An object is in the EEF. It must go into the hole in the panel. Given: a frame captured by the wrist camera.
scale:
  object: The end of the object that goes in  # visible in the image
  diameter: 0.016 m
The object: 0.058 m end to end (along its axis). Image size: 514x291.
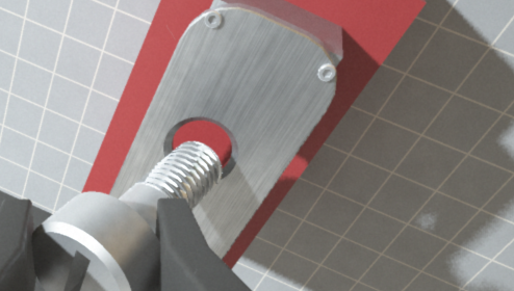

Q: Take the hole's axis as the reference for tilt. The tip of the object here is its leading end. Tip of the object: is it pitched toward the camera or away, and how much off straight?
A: Toward, 8°
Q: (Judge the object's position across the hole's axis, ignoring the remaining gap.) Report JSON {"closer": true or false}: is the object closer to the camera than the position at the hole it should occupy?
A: {"closer": false}
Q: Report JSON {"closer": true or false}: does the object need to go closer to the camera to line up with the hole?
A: {"closer": true}
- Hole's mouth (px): [200, 151]
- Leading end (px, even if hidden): [198, 164]
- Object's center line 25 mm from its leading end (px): [151, 208]
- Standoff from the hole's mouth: 2.5 mm
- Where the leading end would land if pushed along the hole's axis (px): [199, 160]
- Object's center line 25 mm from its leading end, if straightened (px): [181, 211]
